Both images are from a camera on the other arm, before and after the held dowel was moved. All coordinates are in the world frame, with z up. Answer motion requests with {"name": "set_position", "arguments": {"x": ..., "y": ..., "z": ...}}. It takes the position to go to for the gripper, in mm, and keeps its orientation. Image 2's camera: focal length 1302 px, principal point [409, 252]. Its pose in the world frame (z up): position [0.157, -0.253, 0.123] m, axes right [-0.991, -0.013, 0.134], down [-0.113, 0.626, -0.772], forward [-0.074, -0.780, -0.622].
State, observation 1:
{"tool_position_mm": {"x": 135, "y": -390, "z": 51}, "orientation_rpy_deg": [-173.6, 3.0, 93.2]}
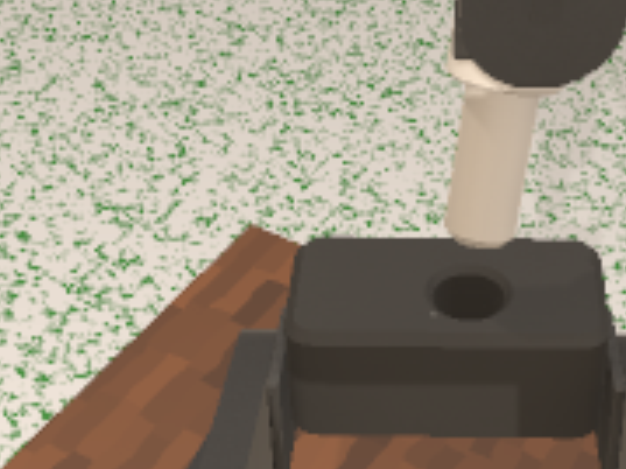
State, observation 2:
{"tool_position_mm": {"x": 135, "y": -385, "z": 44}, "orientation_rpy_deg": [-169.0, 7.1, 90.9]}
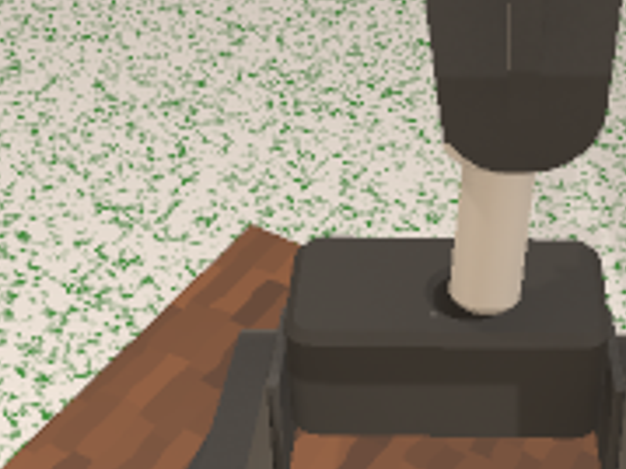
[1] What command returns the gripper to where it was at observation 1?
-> {"name": "set_position", "arguments": {"x": 135, "y": -390, "z": 51}}
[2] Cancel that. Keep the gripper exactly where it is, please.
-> {"name": "set_position", "arguments": {"x": 135, "y": -385, "z": 44}}
